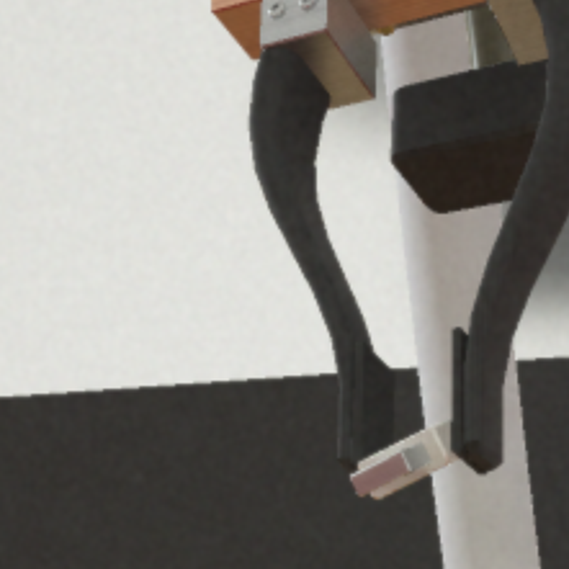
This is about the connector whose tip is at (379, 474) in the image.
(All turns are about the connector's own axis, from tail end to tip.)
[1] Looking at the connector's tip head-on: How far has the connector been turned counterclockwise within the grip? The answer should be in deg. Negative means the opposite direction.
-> 18
